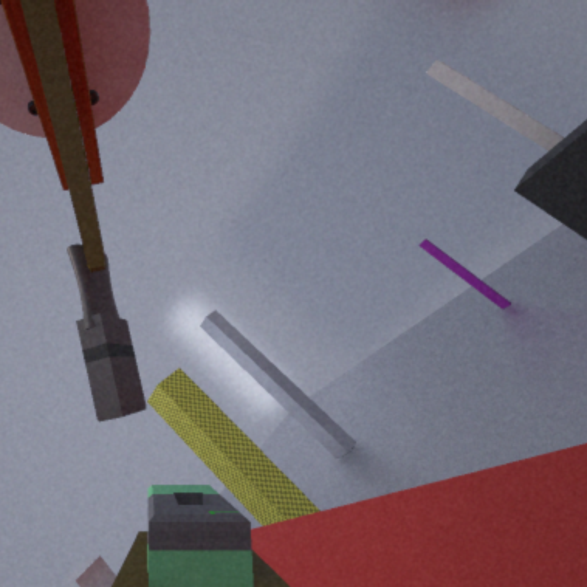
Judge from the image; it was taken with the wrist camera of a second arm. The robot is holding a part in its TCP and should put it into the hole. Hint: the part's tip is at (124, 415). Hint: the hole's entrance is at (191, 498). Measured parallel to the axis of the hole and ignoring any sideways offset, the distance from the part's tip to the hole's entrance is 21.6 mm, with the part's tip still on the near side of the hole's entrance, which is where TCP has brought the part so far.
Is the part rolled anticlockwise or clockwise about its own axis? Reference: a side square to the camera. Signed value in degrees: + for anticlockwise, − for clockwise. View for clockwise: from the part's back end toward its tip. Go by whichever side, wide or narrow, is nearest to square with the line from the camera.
-27

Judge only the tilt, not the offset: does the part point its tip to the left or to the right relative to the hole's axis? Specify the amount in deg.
Right, 13°

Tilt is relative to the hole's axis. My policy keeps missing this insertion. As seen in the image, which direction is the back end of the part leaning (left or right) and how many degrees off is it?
Left, 13 degrees

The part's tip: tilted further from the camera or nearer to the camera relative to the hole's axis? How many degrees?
Further, 6°

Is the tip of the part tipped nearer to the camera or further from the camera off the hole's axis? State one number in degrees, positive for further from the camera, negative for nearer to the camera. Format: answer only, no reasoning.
6

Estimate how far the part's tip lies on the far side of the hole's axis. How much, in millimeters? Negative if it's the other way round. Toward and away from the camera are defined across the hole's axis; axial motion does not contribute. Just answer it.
-2

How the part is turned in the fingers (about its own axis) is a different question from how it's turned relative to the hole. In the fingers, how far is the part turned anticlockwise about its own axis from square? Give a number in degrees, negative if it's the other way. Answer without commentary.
-25

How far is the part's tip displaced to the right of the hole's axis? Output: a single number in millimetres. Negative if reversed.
-18

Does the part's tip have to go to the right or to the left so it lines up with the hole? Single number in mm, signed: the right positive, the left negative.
18

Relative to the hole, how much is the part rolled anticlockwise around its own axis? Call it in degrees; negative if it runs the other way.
-23

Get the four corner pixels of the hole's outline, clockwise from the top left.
(173, 492), (202, 492), (213, 505), (178, 505)

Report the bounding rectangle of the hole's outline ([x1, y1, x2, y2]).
[173, 492, 213, 505]

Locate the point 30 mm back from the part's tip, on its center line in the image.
(100, 307)

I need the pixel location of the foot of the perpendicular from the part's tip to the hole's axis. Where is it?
(189, 415)

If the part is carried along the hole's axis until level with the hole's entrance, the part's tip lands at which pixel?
(123, 499)
